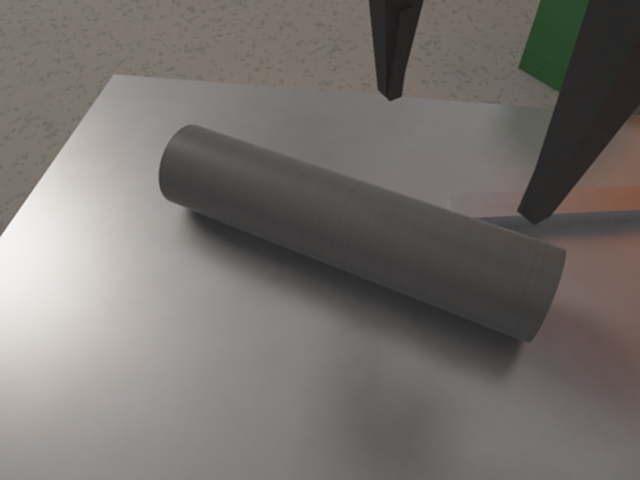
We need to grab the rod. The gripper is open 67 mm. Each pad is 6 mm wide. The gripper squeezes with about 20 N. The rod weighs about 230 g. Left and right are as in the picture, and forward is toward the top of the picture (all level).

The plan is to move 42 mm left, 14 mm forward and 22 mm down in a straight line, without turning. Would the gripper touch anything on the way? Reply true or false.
false
